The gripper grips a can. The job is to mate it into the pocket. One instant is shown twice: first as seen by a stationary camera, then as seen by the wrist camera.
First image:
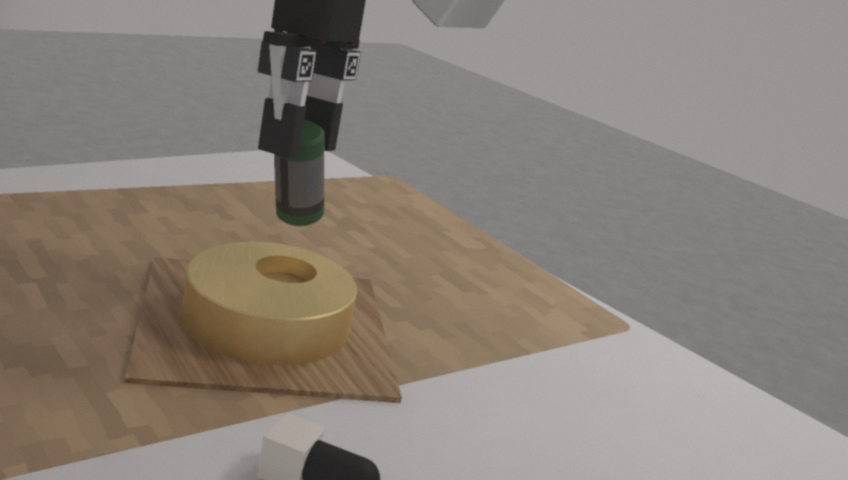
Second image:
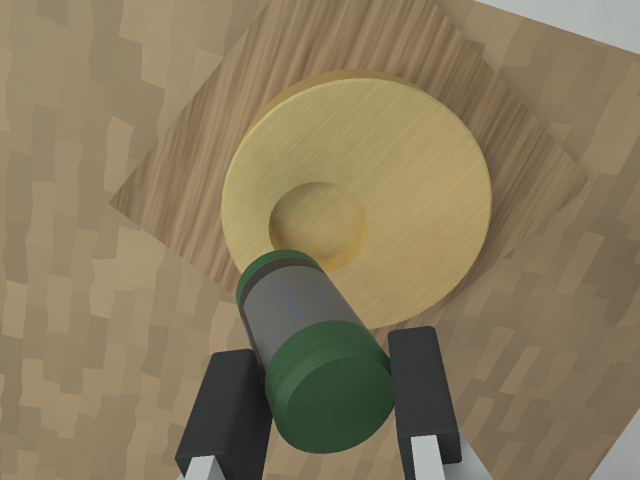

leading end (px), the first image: [300, 214]
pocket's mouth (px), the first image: [286, 269]
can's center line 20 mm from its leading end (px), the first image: [299, 186]
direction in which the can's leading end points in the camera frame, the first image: [-0.07, 0.79, 0.60]
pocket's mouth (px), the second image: [318, 229]
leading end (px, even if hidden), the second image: [280, 289]
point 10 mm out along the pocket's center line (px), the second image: [319, 240]
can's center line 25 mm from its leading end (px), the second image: [301, 328]
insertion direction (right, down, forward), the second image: [-0.02, -0.42, 0.91]
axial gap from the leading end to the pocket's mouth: 30.9 mm
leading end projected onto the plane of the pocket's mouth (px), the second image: [284, 247]
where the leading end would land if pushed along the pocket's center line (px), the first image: [292, 259]
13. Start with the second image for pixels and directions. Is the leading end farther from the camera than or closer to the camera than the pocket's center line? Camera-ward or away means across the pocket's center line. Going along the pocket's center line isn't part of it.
farther
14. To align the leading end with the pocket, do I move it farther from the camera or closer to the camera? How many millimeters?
7.7 mm closer
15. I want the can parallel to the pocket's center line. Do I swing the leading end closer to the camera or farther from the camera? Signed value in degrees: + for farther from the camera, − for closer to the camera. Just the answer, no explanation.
-4
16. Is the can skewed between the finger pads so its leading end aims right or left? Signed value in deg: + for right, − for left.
-22
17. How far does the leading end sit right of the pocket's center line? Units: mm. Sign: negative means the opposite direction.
-12.5
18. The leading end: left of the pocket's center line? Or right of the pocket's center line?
left
